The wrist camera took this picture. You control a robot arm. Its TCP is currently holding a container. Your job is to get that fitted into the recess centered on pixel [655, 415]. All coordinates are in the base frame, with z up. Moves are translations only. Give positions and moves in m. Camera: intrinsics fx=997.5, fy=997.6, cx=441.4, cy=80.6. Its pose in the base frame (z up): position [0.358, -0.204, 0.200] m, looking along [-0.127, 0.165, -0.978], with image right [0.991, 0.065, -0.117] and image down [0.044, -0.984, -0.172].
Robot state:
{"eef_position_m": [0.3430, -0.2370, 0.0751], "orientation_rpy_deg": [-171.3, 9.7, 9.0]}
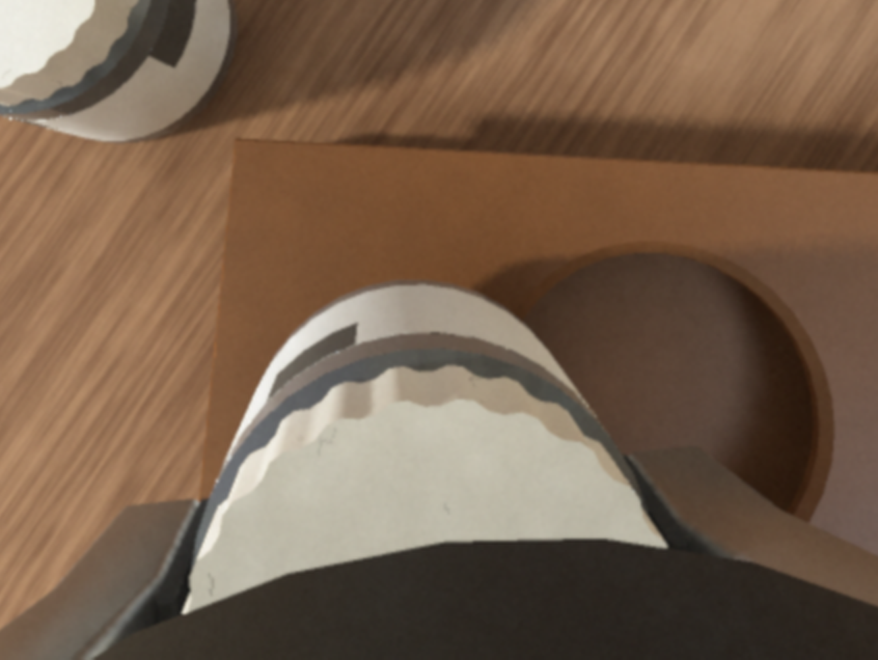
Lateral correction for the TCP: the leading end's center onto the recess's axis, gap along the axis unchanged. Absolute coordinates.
[0.3788, -0.2323, 0.0751]
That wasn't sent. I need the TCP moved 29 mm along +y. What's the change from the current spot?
[0.0000, 0.0290, 0.0000]
